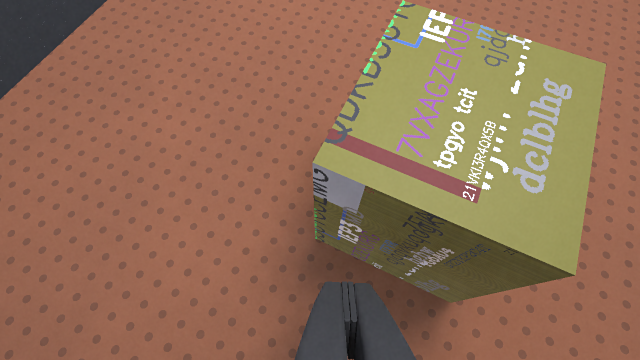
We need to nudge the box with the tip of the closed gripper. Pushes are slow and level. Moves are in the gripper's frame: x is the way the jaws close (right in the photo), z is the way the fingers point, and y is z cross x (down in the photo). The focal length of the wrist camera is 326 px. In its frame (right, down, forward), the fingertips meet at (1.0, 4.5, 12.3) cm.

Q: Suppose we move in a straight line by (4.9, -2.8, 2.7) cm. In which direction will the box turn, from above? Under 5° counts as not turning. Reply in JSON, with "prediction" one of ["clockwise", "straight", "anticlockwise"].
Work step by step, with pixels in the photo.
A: The push goes from (346, 299) to (462, 207).
In the photo, it goes mostly right.
The center of mass is at (429, 169). Projected to the push's height, it's at (432, 165).
The push's line passes below the center of mass.
Pushing right, below the center of mass, turns it counterclockwise.
Answer: {"prediction": "anticlockwise"}

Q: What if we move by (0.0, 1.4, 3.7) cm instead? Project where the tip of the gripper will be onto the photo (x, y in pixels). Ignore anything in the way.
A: (340, 273)

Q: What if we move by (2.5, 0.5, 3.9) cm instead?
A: (391, 256)

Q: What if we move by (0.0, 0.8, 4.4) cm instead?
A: (340, 255)

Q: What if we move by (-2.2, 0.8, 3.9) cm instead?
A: (296, 258)

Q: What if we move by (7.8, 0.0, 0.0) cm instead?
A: (553, 308)
